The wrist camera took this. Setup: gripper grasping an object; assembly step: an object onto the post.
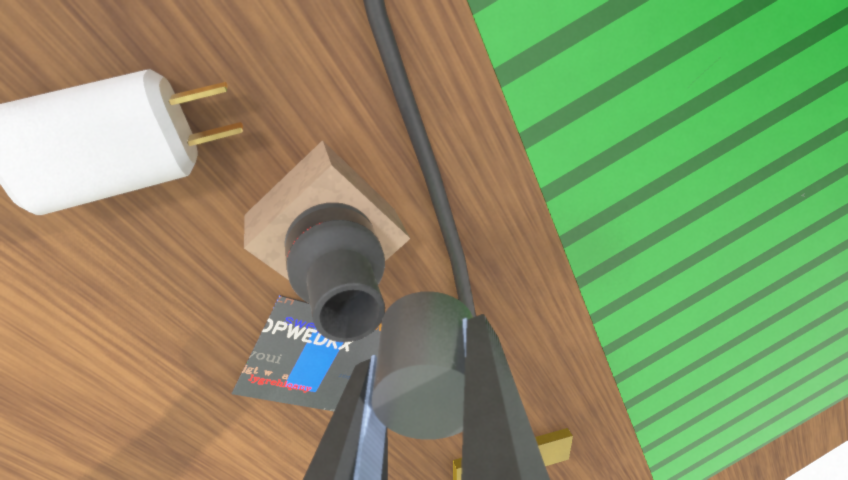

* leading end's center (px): (428, 327)
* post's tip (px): (349, 314)
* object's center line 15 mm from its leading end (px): (427, 367)
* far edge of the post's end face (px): (360, 339)
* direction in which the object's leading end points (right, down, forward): [0.02, -0.53, 0.85]
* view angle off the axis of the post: 38°
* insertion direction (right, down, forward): [-0.28, -0.48, 0.83]
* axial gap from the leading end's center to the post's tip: 5.6 mm
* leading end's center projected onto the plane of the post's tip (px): (422, 315)
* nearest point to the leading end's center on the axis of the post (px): (353, 327)

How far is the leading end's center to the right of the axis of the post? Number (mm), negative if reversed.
19.0

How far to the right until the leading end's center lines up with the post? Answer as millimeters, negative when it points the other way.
-19.0

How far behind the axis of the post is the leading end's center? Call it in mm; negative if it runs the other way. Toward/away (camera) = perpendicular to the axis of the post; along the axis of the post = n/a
9.7

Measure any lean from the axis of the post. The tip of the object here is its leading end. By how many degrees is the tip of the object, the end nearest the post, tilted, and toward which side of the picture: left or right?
17° to the right

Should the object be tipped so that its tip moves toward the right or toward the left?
Its tip should move toward the left.
